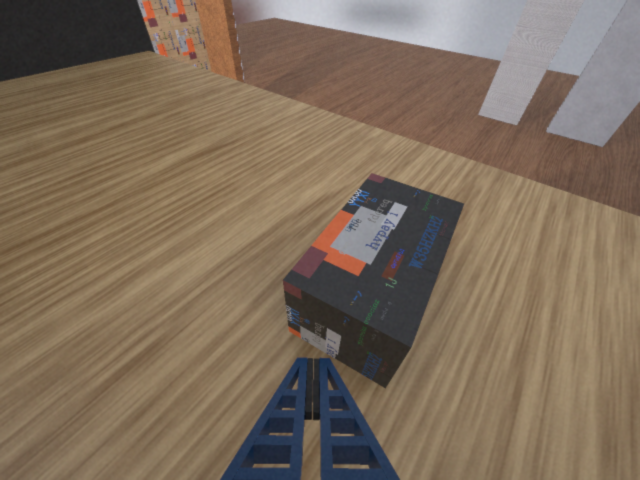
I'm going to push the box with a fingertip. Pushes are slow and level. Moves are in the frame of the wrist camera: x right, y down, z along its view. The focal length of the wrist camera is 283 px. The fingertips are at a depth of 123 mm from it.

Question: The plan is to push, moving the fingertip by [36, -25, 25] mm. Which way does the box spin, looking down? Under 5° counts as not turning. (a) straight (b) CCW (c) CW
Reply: b
